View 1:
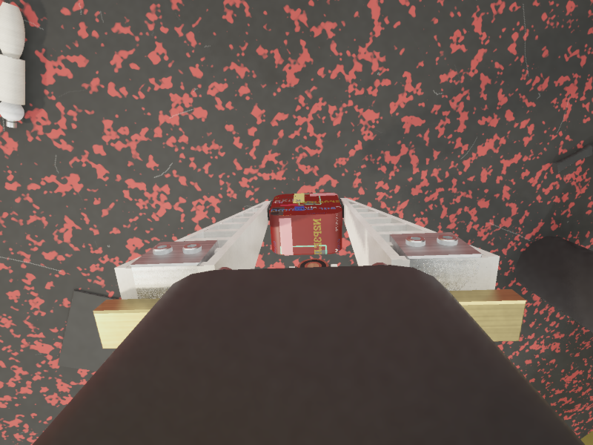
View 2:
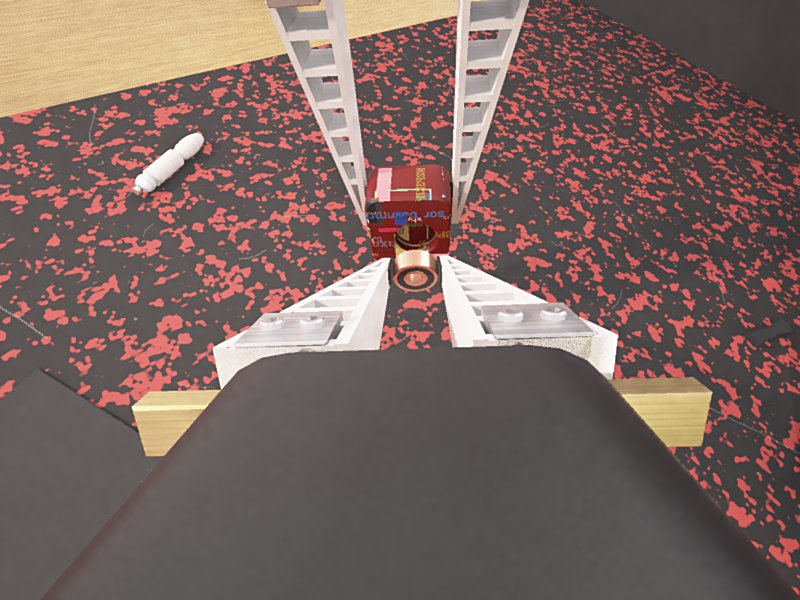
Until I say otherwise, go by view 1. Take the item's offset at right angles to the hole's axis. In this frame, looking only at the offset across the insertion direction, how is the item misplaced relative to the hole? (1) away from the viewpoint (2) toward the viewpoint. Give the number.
2
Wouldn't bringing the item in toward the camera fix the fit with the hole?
No
